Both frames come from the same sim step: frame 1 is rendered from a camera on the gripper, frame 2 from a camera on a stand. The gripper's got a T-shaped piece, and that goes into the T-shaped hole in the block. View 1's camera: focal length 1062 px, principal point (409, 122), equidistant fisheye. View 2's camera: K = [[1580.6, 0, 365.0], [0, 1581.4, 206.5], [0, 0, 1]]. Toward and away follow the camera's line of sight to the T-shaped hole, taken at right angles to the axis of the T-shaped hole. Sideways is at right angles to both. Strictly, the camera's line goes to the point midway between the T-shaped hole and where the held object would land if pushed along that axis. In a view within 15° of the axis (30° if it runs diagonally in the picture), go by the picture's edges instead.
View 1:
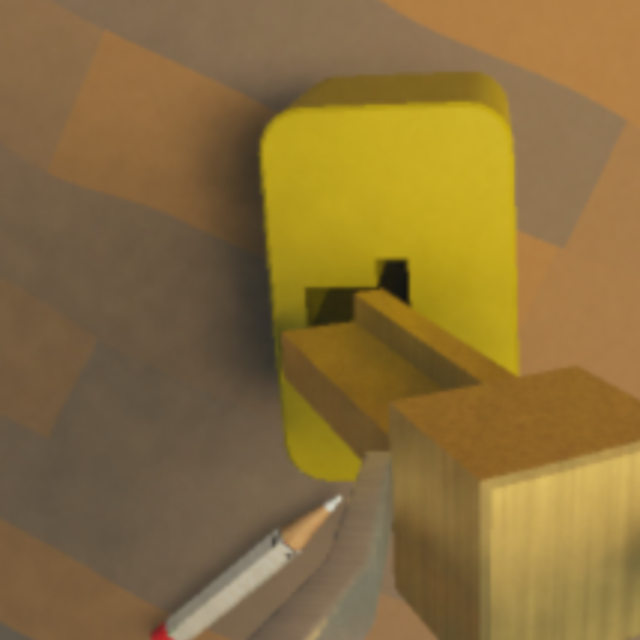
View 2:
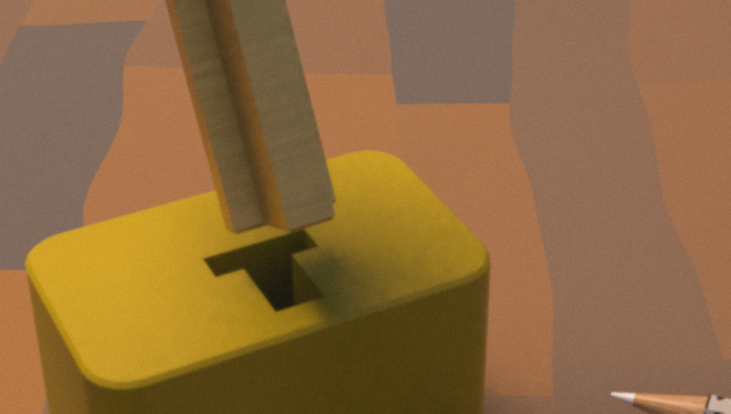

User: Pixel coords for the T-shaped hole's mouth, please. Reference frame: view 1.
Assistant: (358, 310)
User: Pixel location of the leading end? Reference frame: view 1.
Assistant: (332, 346)
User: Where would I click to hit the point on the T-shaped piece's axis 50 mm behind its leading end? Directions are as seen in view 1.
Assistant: (430, 430)
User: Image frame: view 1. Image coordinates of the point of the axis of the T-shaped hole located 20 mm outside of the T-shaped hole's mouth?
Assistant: (346, 342)
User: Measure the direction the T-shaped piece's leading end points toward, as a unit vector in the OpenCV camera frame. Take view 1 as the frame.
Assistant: [-0.40, -0.10, 0.91]
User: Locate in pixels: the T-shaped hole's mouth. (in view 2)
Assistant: (276, 273)
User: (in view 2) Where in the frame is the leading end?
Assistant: (294, 221)
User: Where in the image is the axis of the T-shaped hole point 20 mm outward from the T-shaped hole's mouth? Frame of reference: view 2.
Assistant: (272, 194)
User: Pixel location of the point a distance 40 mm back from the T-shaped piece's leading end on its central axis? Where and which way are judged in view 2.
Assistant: (244, 28)
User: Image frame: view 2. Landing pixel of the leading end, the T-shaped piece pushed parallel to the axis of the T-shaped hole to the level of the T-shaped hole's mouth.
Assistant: (296, 279)
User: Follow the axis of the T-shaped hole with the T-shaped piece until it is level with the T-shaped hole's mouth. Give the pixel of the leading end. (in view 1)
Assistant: (341, 322)
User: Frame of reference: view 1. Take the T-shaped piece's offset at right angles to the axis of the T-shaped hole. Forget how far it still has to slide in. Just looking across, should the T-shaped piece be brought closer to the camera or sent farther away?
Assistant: closer
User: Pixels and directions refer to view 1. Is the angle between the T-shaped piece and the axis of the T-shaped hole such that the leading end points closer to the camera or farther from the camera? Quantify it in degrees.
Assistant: Farther, 13°
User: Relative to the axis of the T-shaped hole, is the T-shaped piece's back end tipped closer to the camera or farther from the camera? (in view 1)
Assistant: Closer
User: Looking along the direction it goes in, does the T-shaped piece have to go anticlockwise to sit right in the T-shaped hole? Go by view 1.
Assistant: Yes
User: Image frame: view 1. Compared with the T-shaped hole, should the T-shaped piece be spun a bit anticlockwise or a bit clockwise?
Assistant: anticlockwise
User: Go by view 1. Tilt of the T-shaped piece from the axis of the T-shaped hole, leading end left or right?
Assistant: Left
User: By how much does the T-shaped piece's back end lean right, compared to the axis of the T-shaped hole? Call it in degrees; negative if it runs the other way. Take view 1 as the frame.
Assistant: 25
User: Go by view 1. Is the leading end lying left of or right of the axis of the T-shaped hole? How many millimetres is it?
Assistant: Left, 2.5 mm
